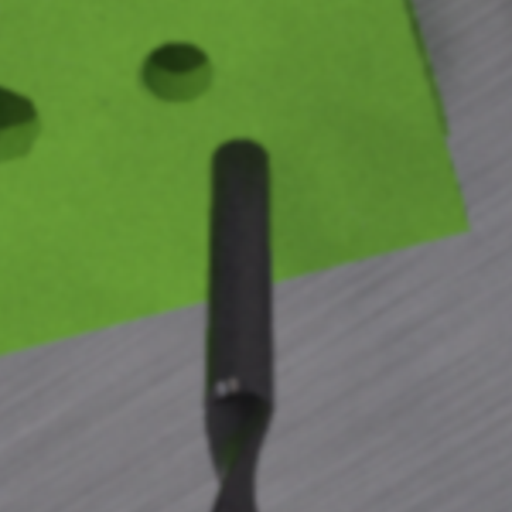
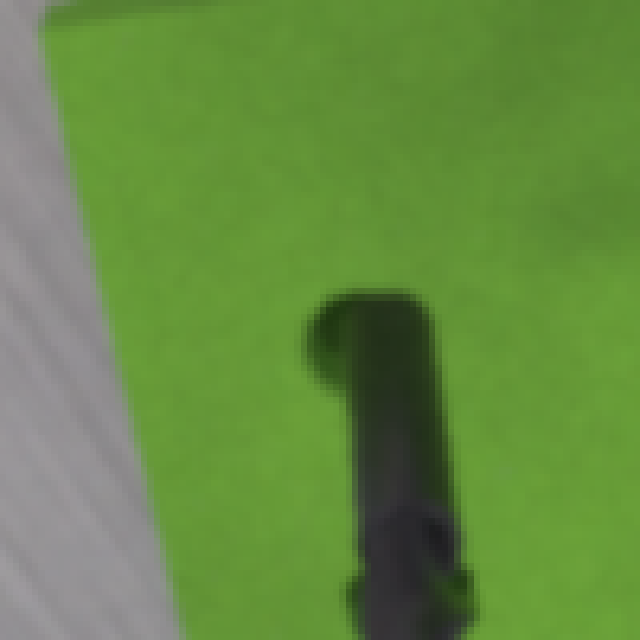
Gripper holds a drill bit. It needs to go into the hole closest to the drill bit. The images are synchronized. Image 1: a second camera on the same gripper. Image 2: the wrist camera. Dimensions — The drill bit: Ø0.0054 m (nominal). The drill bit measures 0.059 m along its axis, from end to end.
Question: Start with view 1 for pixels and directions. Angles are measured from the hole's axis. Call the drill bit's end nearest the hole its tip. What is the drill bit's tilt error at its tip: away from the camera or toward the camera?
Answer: The tip is off by 4° toward the camera.

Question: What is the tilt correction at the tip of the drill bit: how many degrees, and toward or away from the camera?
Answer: 4° away from the camera

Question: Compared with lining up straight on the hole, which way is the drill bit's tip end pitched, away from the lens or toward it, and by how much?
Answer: Toward the lens, 4°

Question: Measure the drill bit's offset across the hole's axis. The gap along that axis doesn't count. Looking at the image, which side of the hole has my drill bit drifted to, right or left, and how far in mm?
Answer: Right, 6 mm

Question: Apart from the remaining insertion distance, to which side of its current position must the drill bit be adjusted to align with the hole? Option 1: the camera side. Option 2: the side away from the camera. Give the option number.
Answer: 1

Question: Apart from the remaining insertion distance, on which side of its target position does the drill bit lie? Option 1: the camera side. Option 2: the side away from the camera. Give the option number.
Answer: 2

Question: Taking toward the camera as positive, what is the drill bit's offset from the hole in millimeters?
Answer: -1 mm
